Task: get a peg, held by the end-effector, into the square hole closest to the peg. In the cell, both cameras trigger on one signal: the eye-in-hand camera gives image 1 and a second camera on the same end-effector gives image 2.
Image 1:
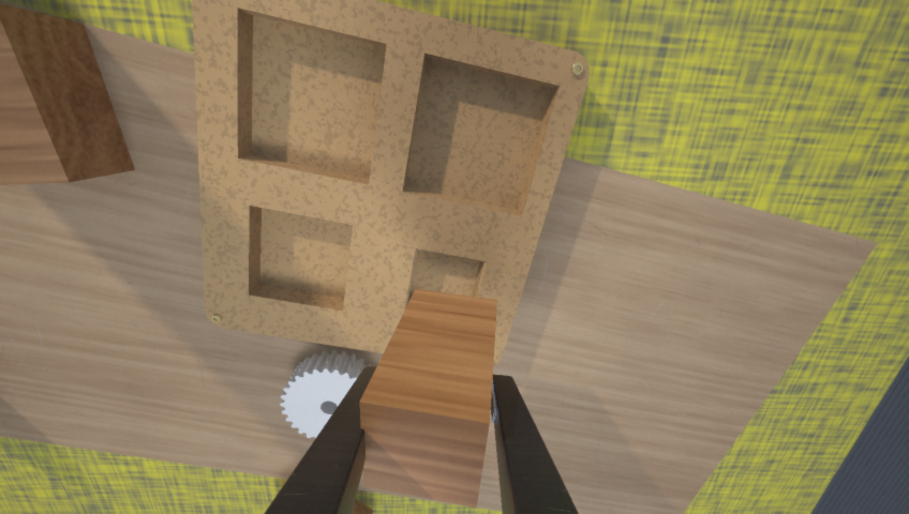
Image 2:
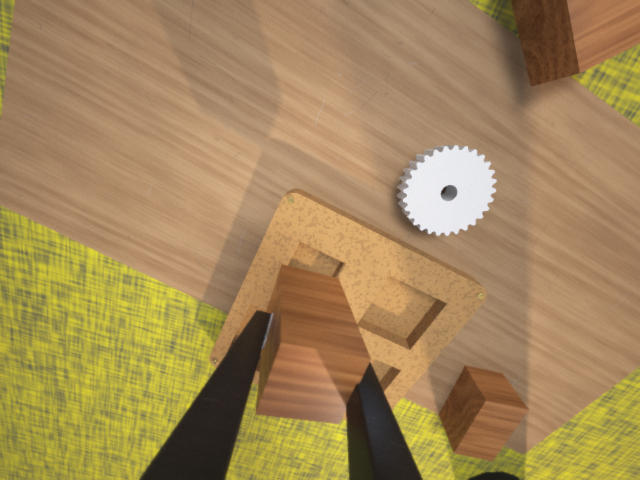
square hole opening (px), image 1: (444, 287)
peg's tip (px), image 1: (453, 328)
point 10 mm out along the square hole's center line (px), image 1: (444, 297)
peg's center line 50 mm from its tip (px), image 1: (425, 439)
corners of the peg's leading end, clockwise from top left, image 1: (415, 288), (497, 299), (488, 365), (413, 354)
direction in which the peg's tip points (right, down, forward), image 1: [0.14, -0.40, 0.91]
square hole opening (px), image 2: (311, 272)
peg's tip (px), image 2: (301, 296)
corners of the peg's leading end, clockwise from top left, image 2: (281, 263), (338, 278), (319, 325), (265, 314)
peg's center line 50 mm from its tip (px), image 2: (311, 374)
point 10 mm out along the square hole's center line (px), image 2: (310, 280)
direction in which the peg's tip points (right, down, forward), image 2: [-0.13, -0.35, 0.93]
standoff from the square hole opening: 32.1 mm
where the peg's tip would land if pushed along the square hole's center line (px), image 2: (307, 269)
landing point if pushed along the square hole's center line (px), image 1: (451, 290)
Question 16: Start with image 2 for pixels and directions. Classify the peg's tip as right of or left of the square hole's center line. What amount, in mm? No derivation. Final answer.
left, 3.0 mm
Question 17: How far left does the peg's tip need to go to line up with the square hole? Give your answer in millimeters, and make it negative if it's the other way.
-3.0
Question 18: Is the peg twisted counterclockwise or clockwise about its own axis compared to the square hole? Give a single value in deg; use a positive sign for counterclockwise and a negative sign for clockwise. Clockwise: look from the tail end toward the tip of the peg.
+7.7
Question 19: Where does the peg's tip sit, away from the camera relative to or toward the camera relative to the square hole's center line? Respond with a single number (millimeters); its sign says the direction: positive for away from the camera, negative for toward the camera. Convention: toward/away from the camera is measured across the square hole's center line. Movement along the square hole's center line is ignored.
-2.0
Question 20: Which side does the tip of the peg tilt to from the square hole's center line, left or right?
left
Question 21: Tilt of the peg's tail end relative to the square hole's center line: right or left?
right
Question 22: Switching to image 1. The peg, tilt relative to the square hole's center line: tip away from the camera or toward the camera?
toward
